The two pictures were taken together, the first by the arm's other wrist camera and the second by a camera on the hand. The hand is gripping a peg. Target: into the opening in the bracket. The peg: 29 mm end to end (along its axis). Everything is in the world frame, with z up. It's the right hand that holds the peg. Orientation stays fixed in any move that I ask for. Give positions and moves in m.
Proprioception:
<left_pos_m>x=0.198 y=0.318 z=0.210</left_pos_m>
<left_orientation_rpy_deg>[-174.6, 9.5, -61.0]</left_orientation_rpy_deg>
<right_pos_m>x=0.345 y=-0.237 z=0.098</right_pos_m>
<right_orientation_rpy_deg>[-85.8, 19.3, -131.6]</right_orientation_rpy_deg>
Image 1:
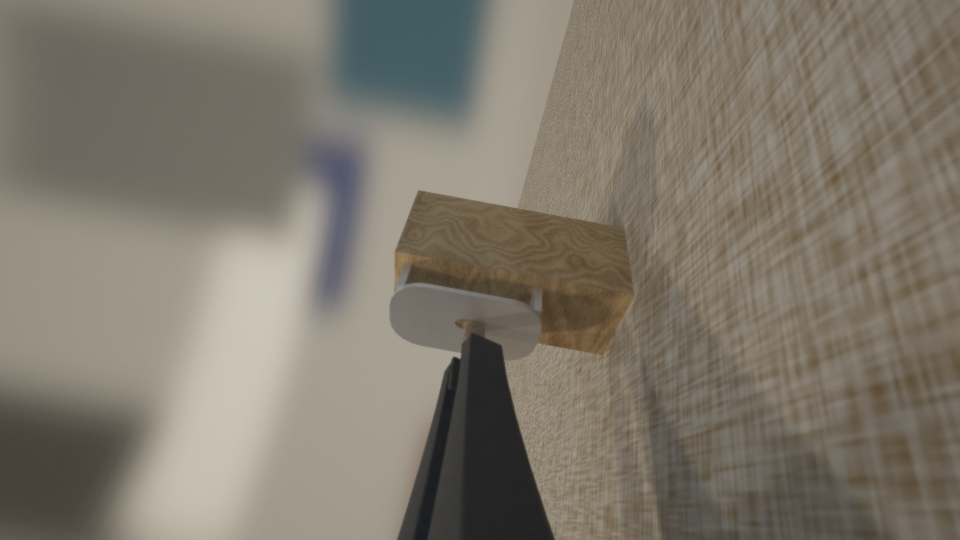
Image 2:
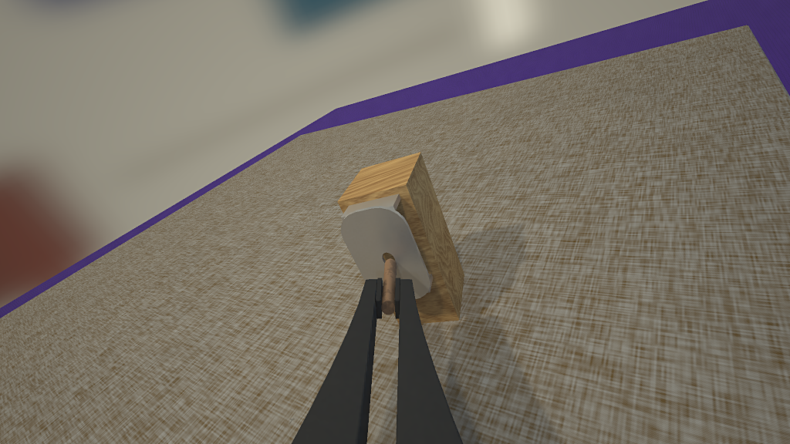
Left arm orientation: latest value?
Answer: [-174.6, 9.5, -61.0]
